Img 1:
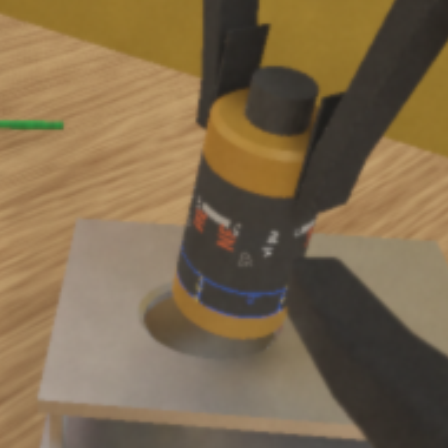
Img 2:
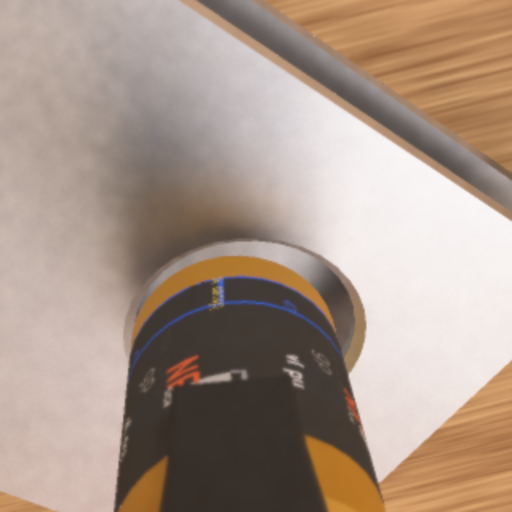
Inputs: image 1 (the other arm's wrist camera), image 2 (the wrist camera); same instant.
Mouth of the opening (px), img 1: (209, 316)
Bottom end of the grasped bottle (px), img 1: (228, 301)
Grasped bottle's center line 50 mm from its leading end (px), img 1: (261, 175)
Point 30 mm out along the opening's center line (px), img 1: (215, 235)
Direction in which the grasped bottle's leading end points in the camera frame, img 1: [-0.11, 0.84, 0.53]
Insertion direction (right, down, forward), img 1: [-0.01, 0.93, 0.38]
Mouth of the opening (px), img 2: (247, 337)
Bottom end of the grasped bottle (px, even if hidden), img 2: (234, 342)
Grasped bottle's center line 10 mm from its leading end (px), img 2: (236, 370)
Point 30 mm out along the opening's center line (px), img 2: (256, 451)
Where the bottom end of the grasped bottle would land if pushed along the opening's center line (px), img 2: (232, 316)
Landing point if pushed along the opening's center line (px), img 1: (226, 322)

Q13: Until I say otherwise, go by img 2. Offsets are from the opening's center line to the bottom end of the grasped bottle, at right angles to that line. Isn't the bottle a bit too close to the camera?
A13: Yes

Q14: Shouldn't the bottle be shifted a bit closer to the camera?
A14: No

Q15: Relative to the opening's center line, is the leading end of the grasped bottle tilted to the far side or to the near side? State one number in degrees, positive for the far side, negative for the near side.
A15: 12

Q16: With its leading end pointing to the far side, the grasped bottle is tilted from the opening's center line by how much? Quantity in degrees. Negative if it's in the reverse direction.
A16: 12

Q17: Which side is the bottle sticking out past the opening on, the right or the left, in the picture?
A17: left

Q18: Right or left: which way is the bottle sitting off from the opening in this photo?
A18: left
